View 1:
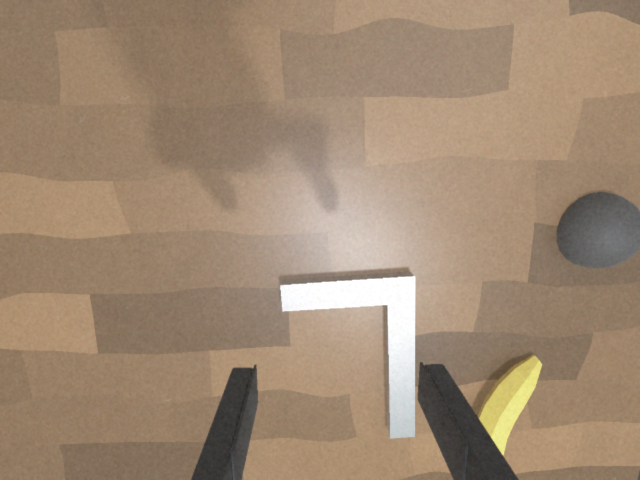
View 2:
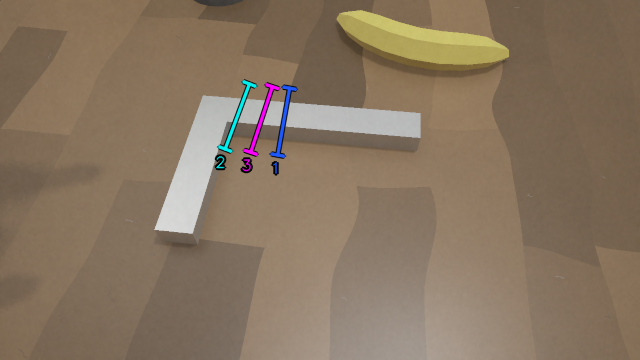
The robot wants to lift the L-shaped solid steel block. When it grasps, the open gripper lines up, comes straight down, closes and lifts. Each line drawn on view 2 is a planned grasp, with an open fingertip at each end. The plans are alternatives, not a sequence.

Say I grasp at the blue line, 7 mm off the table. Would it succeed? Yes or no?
Yes

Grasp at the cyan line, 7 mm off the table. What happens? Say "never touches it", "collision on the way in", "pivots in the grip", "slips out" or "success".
collision on the way in
